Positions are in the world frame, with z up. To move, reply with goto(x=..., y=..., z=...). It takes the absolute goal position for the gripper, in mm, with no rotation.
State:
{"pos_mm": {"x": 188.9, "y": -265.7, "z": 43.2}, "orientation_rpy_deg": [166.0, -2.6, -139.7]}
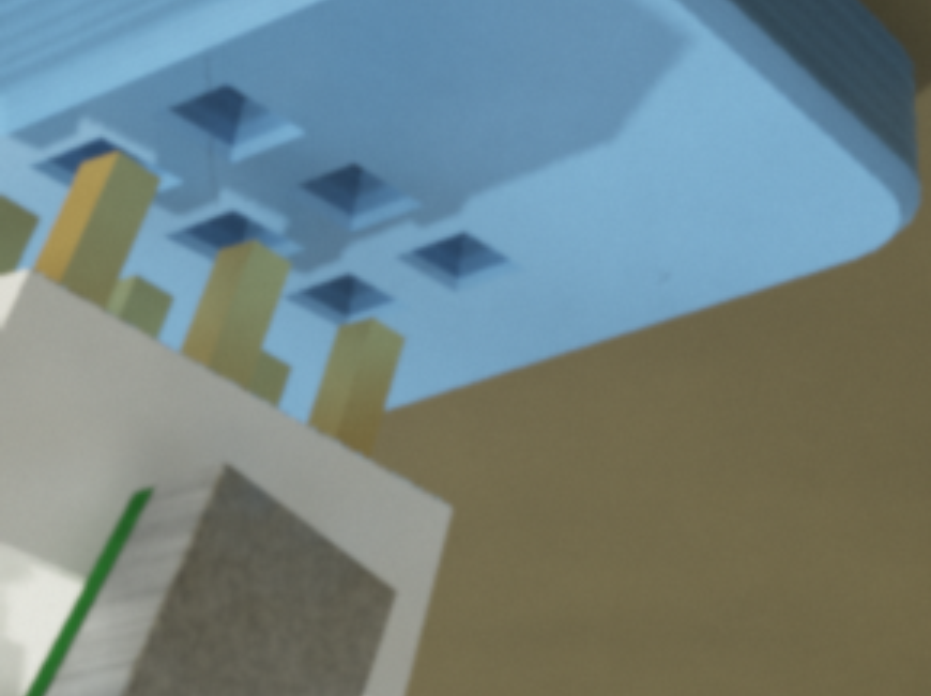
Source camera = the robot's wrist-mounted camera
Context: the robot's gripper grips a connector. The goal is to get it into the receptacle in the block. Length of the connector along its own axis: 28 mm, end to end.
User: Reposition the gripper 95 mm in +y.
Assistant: goto(x=188.9, y=-170.7, z=43.2)
